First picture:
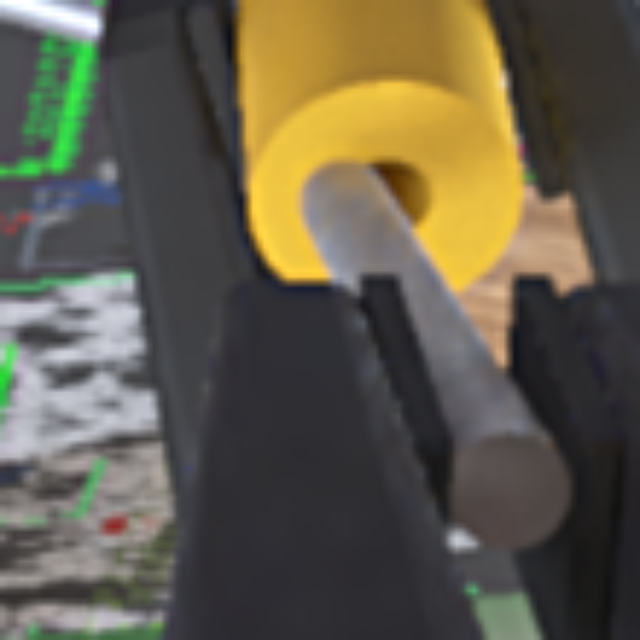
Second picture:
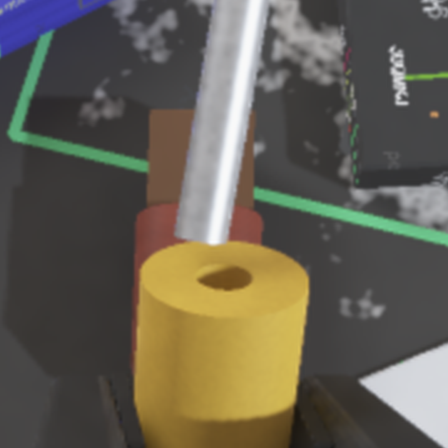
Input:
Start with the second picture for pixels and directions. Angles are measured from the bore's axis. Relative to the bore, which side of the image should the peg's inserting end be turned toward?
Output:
Right

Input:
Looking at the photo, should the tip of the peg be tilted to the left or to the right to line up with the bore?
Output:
To the right.

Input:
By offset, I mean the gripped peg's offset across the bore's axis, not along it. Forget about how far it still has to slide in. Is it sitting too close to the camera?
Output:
No

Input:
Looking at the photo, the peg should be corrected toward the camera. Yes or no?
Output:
Yes

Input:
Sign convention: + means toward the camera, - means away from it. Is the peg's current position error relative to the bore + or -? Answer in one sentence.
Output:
The error is -.

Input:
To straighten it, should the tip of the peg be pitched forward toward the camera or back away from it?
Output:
The tip should be pitched back away from the camera.

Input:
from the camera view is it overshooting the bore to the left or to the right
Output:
to the left
